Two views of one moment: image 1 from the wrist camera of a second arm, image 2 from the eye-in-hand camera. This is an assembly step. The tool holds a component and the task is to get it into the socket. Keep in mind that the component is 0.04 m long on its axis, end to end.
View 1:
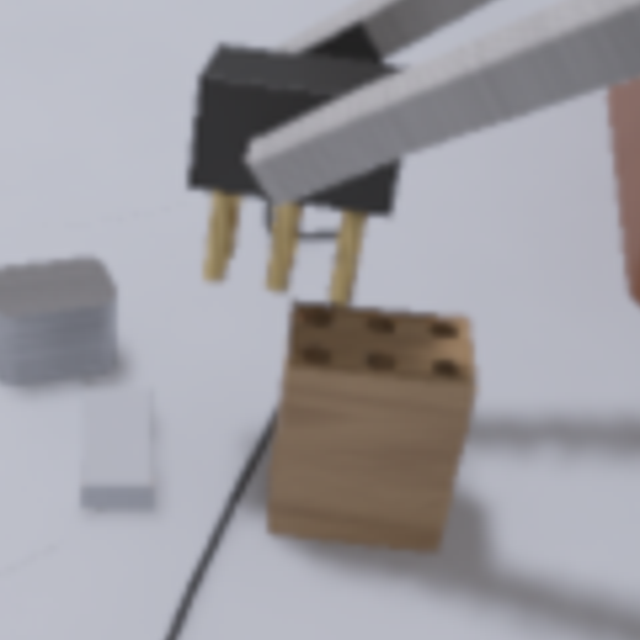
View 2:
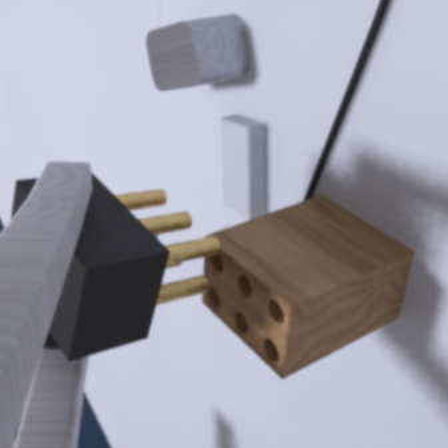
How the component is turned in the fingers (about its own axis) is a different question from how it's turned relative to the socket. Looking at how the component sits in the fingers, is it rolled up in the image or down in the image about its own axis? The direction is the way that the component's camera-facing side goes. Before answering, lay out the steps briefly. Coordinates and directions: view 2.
Across its leading end, its midline runs from x=175, y=262 to x=188, y=214
Square in the fingers, that would run from x=176, y=264 to x=186, y=213
So it's rolled about 5° down in the image
=> Down
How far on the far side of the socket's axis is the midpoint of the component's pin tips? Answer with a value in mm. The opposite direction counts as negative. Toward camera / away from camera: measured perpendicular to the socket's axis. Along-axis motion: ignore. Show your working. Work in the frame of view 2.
View 2: leading end at x=181, y=239, socket at x=241, y=304
View 1: leading end at x=280, y=276, socket at x=381, y=340
Let g be the gap along the axis, d the offset away from view 2's camera, and s the offset downward in view 2
s ≈ -21.3 mm
In view 2 it looks 7.7 mm out along the axis: 0.86 g + 0.51 d + 0.04 s = 7.7
In view 1 it looks 9.1 mm out along the axis: 0.82 g - 0.44 d - 0.37 s = 9.1
Solving: g = 5.5 mm, d = 7.5 mm
=> 7.5
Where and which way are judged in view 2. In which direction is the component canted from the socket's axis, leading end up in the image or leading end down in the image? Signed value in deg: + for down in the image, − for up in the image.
6
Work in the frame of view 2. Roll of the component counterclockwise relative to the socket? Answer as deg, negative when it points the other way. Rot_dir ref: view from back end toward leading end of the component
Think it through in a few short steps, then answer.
Across its leading end, its midline runs from x=175, y=262 to x=188, y=214
Matched to the socket, that would run from x=176, y=263 to x=186, y=213
So it's rolled about 5° clockwise
=> -5
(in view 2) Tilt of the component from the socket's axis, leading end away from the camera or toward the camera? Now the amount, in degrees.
8° away
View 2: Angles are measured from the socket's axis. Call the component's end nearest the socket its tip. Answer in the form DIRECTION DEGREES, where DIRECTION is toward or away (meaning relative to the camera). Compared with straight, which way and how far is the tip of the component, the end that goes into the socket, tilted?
away 8
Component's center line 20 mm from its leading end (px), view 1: x=294, y=178
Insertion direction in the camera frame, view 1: [-0.02, 0.79, 0.62]
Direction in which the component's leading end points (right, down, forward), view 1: [-0.07, 0.88, 0.47]
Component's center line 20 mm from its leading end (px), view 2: x=117, y=251
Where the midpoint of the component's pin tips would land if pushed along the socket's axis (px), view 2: x=198, y=233
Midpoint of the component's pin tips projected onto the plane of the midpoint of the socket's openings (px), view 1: x=277, y=299
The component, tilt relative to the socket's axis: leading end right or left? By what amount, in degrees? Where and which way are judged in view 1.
1° left
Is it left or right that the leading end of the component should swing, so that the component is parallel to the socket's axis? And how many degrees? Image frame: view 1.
1° right
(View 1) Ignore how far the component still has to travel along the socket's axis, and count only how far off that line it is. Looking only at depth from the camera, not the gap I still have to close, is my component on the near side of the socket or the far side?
It's on the far side.
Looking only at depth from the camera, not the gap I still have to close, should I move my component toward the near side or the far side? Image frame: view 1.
Toward the near side.
